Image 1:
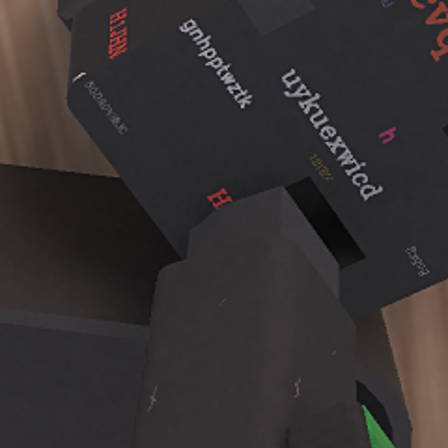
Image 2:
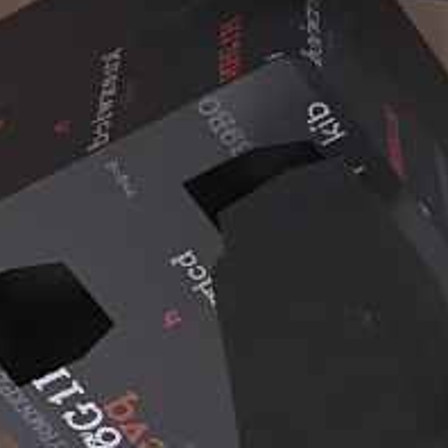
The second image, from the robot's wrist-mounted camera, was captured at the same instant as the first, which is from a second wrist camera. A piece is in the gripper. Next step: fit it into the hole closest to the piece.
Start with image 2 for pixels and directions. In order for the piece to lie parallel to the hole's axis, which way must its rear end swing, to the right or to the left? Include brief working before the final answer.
Tip at (309,223)
20 mm back along its center line: (348,360)
If it were straight, that would be at (315,381)
The difference has a component of 33.5 px to the right
At about 11.2 px/mm, that's 33.5 / 11.2 = 3.0 mm
Its rear end leans asin(3.0 / 20) = 9° that way, so its tip points to the left
Answer: left
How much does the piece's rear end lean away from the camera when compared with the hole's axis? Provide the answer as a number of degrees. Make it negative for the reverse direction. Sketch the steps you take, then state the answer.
Tip at (309,223)
20 mm back along its center line: (348,360)
If it were straight, that would be at (315,381)
The difference has a component of 18.0 px nearer to the camera
At about 8.61 px/mm, that's 18.0 / 8.61 = 2.1 mm
Its rear end leans asin(2.1 / 20) = 6° that way, so its tip points further from the camera
Answer: -6
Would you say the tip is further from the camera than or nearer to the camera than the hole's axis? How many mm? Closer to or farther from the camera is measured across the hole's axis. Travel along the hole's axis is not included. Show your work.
Image 2: tip at (309,223), hole at (276,202)
Image 1: tip at (259,240), hole at (286,241)
Let g be the gap along the axis, d the offset away from image 2's camera, and s the offset to the right in image 2
s ≈ 3.3 mm
In image 2 it looks 1.9 mm out along the axis: 0.65 g + 0.76 d - 0.01 s = 1.9
In image 1 it looks -0.5 mm out along the axis: 0.64 g - 0.75 d - 0.12 s = -0.5
Solving: g = 1.4 mm, d = 1.3 mm
Answer: further, 1.3 mm
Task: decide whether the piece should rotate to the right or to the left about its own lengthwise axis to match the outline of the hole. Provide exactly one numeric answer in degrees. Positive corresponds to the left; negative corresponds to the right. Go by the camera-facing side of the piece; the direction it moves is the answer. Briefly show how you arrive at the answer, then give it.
Across its tip, its midline runs from (253,259) to (367,187)
Matched to the hole, that would run from (253,259) to (366,187)
So it's rolled about 0°
Answer: 0
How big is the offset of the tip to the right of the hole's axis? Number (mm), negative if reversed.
3.3
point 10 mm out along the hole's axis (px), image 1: (296,300)
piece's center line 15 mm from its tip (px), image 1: (252,341)
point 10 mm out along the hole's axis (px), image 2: (277,274)
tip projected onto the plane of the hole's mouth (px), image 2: (309,213)
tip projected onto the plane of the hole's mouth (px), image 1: (258,232)
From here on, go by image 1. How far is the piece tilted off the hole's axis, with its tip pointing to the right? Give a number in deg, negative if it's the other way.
9
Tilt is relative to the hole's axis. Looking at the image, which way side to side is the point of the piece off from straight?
Right
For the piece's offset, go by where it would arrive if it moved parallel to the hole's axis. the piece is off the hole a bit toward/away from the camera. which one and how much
toward, 1.8 mm
